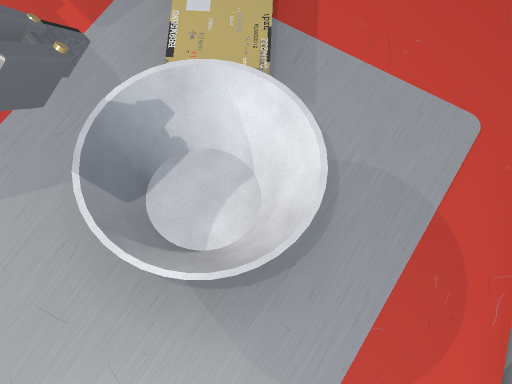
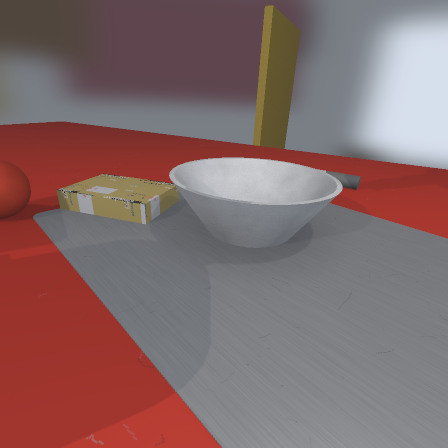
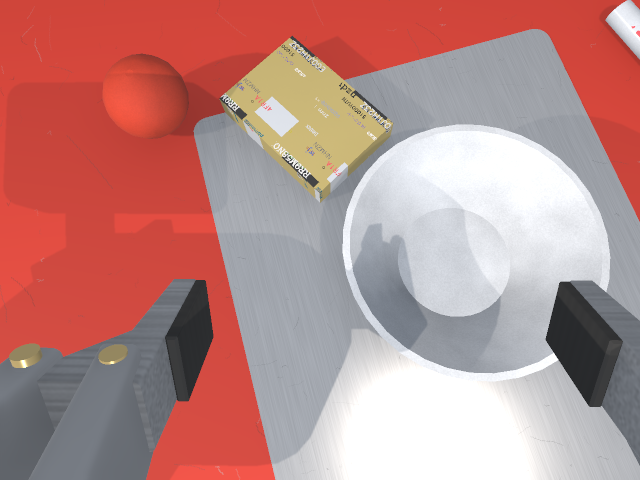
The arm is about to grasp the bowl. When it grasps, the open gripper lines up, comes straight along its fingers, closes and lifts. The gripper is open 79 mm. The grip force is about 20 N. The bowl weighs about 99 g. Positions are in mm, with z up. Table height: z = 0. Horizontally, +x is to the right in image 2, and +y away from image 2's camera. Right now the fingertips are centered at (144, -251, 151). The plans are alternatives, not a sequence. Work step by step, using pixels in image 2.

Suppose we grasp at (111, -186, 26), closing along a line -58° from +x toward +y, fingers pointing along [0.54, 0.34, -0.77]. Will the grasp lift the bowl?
Open fingertips: (154, 180) and (194, 210)
Their height above the table: 26 mm
Way in: a finger hits the bowl at (181, 187).
Answer: No

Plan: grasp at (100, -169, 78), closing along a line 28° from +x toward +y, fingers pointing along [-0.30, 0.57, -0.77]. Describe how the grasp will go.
Open fingertips: (102, 119) and (205, 120)
Their height above the table: 78 mm
Way in: clear.
Between the pads: nothing. They close 47 mm to the side of it.
Answer: The fingers miss it, and close on air.
